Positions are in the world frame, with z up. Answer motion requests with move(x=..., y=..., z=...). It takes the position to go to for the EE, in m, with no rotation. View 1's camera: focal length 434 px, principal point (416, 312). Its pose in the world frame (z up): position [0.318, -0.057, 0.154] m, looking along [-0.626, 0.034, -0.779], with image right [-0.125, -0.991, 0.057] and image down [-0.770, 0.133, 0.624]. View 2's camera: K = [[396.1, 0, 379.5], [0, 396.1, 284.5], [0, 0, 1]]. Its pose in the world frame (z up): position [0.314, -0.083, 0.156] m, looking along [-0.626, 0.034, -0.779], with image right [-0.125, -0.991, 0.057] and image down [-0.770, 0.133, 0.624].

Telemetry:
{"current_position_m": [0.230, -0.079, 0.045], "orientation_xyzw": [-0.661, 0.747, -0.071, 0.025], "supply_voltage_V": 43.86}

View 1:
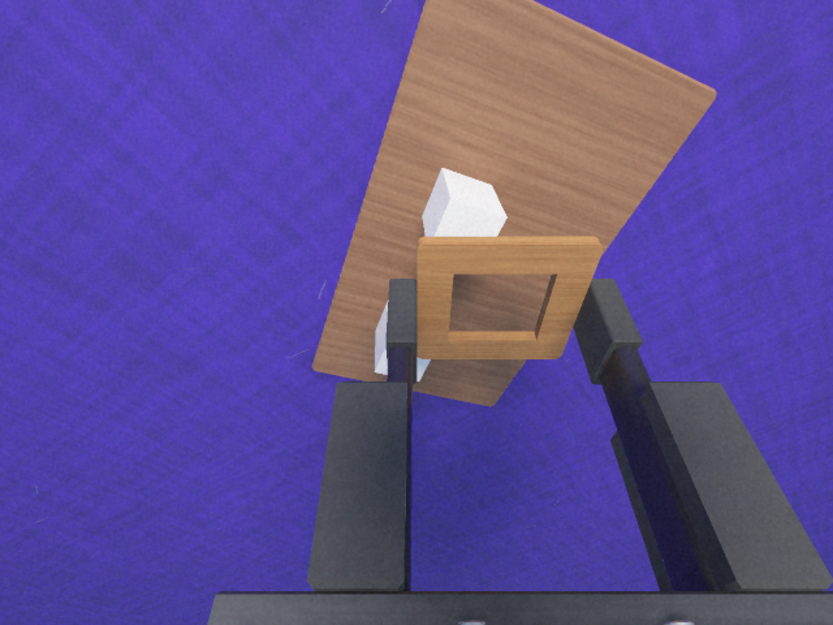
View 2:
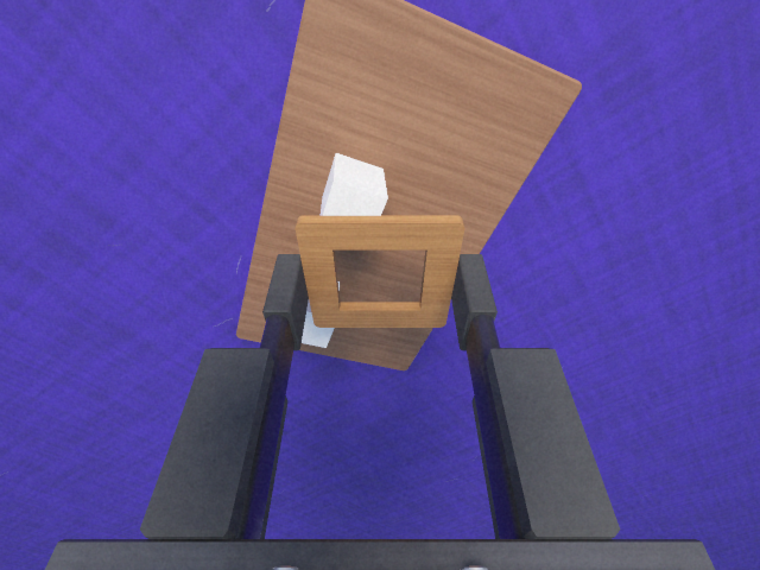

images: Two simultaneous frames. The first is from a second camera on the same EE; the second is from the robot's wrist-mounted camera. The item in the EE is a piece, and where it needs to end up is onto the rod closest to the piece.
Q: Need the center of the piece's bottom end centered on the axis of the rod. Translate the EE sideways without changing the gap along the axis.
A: move(x=0.248, y=-0.072, z=0.045)
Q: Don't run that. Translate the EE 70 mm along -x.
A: move(x=0.160, y=-0.079, z=0.045)
